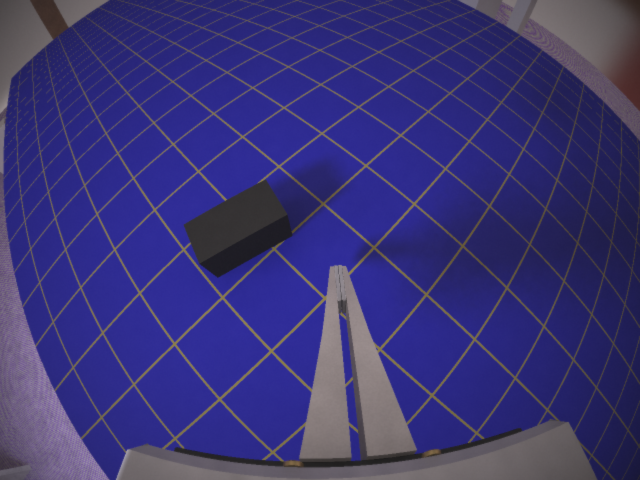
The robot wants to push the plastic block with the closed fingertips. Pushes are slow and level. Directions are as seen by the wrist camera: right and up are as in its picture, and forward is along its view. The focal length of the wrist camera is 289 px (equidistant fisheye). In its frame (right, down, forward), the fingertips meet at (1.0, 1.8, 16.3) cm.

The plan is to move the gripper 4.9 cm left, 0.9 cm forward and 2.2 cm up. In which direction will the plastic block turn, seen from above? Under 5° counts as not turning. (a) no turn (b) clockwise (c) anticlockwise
c
